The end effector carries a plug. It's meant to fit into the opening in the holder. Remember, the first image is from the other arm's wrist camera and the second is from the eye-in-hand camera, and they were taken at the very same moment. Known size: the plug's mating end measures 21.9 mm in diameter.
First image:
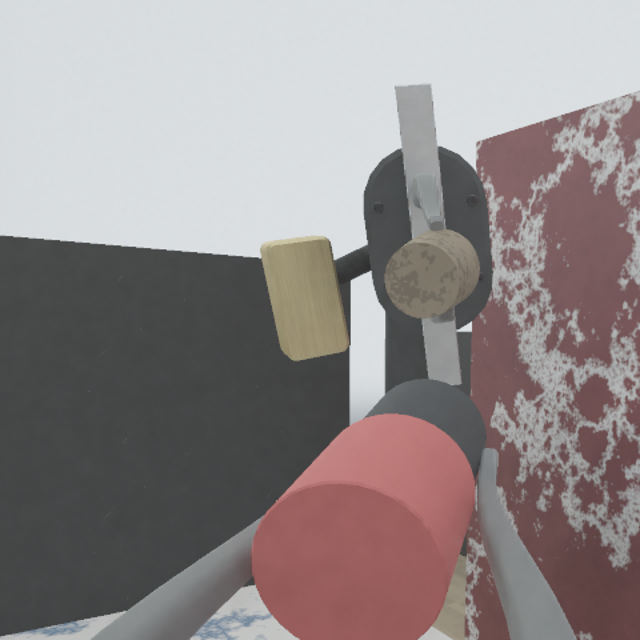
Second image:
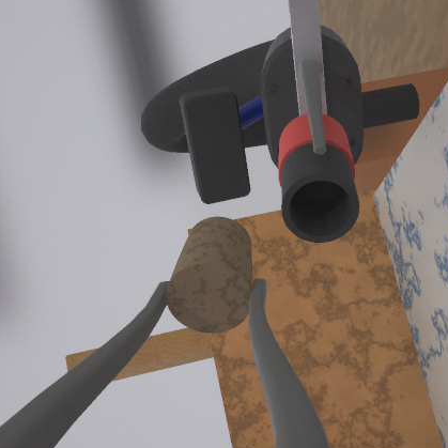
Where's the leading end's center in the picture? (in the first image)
(421, 281)
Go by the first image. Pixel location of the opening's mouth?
(427, 435)
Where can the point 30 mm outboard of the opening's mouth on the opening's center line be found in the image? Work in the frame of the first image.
(449, 398)
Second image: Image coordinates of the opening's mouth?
(320, 209)
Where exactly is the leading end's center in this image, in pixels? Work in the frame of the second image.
(219, 244)
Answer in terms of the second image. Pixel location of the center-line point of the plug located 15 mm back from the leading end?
(214, 271)
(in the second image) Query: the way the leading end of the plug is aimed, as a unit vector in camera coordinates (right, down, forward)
[0.00, -0.52, 0.85]
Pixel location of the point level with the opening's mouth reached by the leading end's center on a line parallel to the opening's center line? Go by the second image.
(227, 202)
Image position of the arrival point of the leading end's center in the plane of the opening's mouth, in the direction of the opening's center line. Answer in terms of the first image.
(395, 298)
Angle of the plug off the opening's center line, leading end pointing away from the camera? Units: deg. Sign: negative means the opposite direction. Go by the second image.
0
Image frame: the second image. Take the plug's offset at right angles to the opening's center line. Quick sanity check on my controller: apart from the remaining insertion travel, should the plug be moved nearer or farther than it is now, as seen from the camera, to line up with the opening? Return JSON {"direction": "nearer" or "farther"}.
{"direction": "farther"}
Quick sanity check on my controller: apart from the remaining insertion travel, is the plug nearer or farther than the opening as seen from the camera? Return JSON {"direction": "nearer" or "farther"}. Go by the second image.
{"direction": "nearer"}
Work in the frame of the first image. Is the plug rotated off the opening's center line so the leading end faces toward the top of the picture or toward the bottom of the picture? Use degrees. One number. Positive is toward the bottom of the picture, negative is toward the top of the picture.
0
